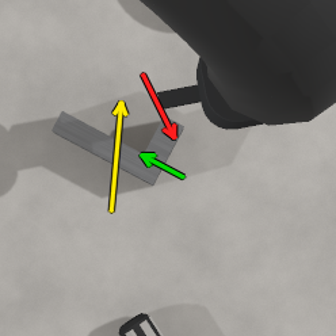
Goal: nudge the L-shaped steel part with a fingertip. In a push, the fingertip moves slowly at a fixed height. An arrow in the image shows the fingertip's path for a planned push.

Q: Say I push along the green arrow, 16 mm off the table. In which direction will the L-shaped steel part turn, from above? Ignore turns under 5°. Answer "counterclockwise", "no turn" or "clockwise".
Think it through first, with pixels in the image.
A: The push goes from [182, 176] to [142, 155].
In the image, it goes mostly left.
The center of mass is at [123, 147].
The push's line passes through the center of mass.
Pushing left, through the center of mass, slides it with almost no turn.
Answer: no turn
